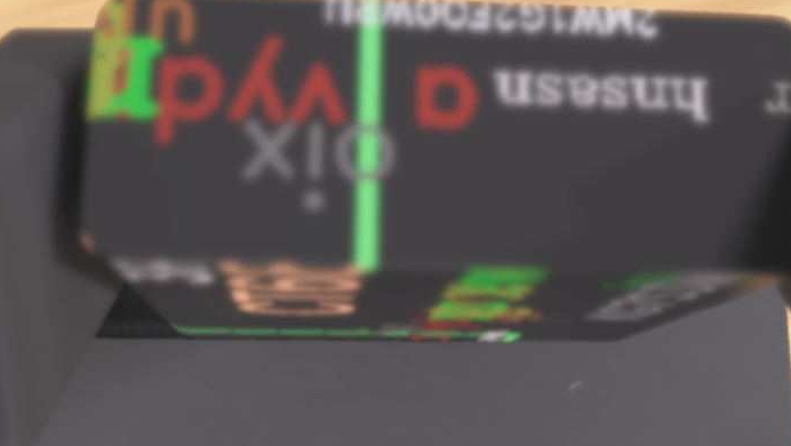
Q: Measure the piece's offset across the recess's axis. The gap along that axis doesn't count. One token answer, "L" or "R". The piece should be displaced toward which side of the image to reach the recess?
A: L
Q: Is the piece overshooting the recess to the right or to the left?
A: right
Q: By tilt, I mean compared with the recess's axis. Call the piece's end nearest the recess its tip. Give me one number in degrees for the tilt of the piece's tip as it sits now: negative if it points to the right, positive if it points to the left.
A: +2.3°
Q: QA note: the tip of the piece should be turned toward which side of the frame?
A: Right
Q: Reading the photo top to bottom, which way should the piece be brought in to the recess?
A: Toward the top
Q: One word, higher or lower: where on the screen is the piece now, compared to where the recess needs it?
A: lower
